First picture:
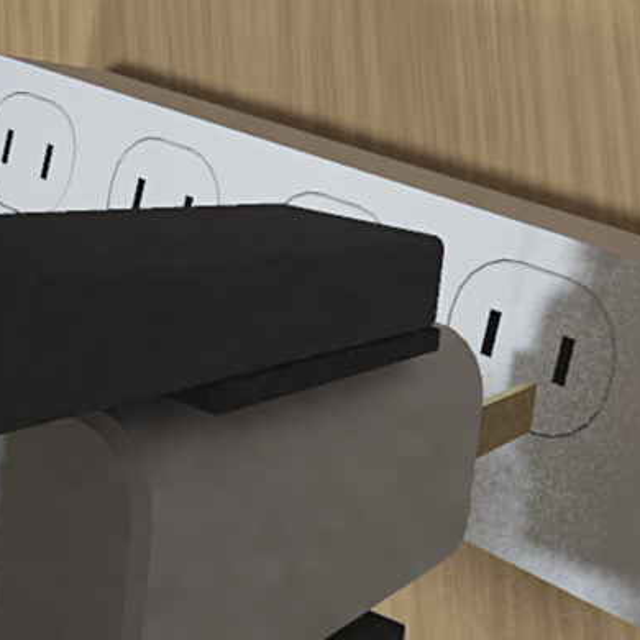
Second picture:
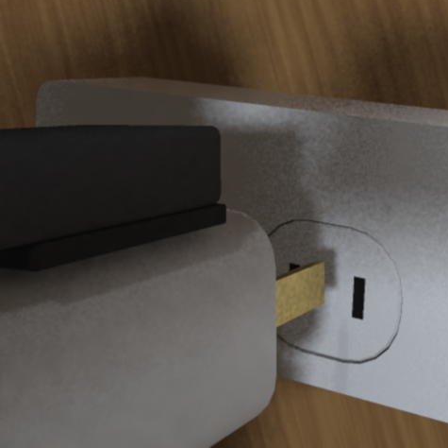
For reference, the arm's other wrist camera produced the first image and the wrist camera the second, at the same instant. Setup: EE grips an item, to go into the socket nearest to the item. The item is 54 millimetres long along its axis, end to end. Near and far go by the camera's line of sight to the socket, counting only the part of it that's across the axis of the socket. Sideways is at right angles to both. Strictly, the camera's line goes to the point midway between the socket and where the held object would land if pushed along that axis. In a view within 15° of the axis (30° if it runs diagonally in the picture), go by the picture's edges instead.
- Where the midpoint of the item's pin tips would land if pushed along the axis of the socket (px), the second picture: [318, 262]
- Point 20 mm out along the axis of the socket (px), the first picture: [430, 371]
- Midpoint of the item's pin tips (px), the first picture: [490, 393]

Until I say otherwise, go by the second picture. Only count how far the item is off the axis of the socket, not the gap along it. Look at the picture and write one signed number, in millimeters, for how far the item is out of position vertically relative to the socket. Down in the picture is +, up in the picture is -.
-5 mm

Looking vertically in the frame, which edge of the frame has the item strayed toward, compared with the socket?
The top edge
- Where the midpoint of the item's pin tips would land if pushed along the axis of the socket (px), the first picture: [528, 381]

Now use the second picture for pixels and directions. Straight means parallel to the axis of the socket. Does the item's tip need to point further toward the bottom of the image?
No

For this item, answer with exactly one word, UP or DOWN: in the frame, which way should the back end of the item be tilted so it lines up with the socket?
DOWN
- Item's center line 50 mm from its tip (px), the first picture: [81, 558]
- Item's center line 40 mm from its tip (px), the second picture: [47, 375]
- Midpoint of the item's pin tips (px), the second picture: [287, 277]
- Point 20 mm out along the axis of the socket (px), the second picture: [246, 336]

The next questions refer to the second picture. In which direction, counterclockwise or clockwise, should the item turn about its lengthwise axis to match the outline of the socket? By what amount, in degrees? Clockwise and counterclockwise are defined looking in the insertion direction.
Clockwise, 6 degrees

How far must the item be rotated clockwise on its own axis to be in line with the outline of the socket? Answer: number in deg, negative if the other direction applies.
6
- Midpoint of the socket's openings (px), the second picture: [325, 290]
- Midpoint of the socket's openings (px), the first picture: [526, 346]
